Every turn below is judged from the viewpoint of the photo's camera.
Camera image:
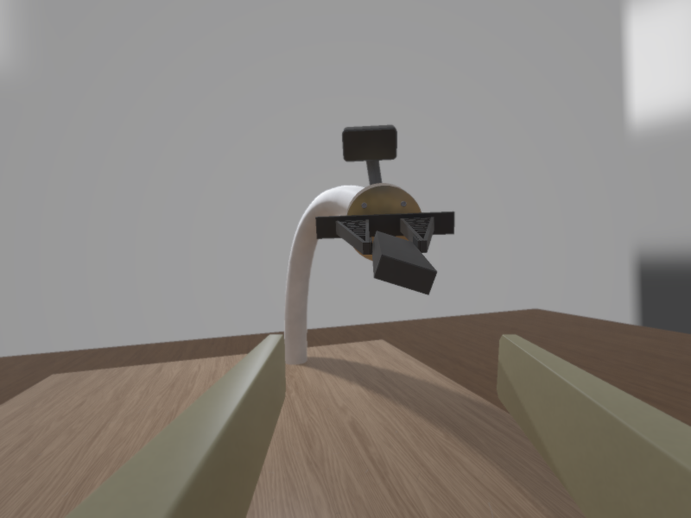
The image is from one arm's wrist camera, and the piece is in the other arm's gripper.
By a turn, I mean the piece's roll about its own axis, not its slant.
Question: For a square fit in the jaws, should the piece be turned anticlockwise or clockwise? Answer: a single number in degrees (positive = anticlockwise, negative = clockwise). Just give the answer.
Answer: 20
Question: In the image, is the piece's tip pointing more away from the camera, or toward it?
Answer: Toward
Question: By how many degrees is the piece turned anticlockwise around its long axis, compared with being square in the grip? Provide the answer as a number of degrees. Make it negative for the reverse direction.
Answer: -20
